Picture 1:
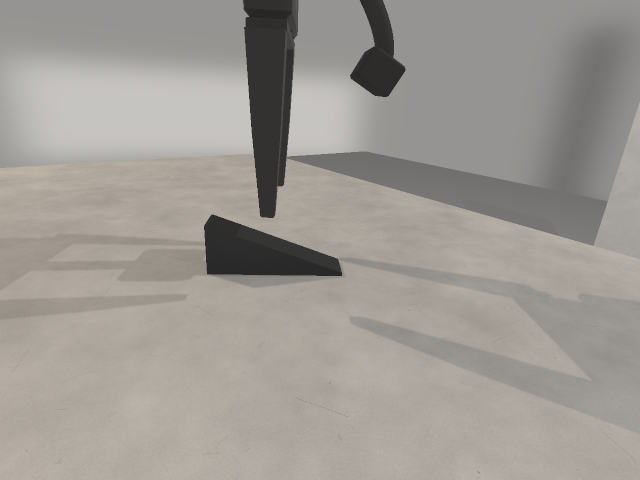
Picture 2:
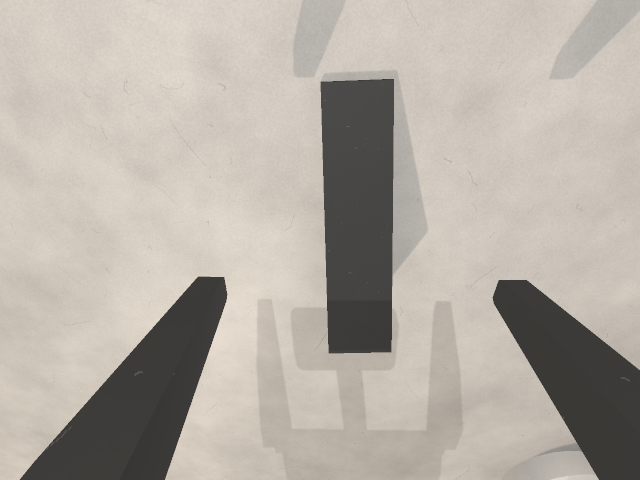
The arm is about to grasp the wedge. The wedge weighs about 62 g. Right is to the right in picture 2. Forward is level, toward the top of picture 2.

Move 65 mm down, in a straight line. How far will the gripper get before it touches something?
About 59 mm

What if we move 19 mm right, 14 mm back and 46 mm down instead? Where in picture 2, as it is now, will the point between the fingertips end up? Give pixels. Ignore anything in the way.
(389, 248)

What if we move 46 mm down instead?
(350, 222)
